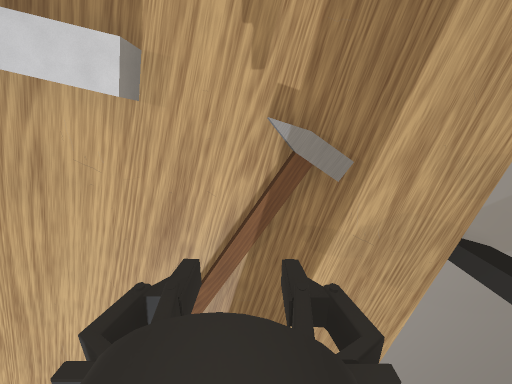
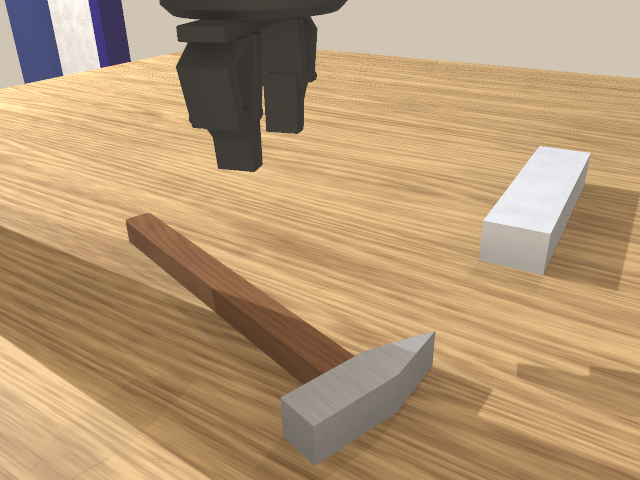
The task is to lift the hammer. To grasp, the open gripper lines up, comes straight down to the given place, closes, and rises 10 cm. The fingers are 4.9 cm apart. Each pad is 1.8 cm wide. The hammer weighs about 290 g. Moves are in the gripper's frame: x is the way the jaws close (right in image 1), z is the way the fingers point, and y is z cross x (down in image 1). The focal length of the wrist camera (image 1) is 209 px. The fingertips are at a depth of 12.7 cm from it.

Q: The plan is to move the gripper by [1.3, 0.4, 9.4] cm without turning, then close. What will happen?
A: It's held firmly, and lifts cleanly.
